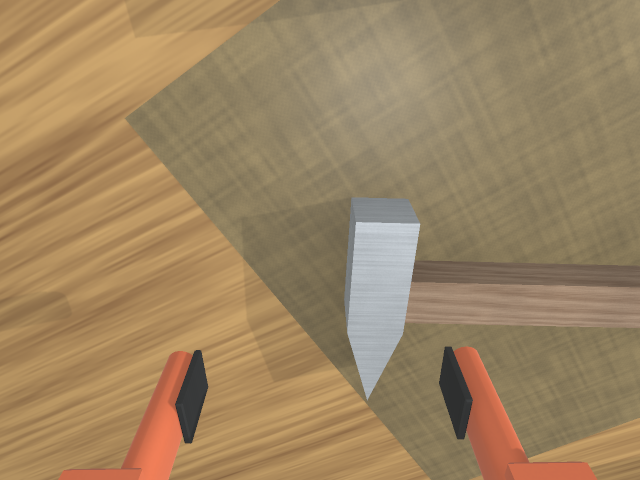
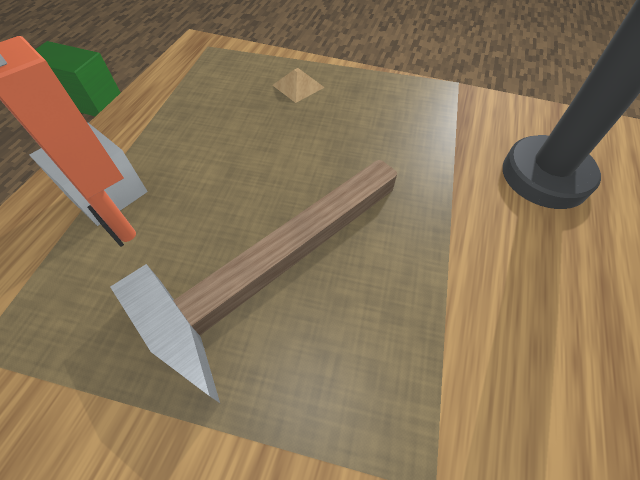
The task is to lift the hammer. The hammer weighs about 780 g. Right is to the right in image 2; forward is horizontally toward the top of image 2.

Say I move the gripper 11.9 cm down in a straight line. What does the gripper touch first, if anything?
The hammer
